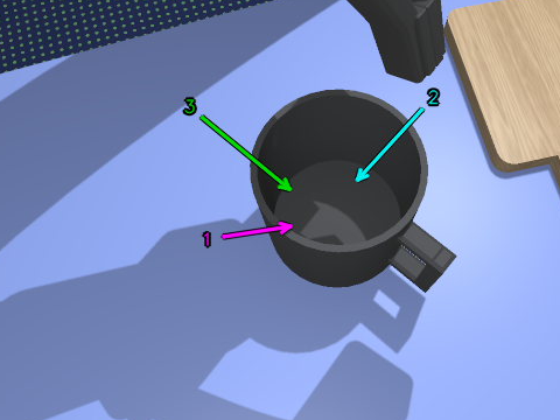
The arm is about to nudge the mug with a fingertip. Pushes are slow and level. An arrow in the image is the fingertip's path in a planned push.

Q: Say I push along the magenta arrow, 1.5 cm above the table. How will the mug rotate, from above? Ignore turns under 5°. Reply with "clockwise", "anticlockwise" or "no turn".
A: no turn
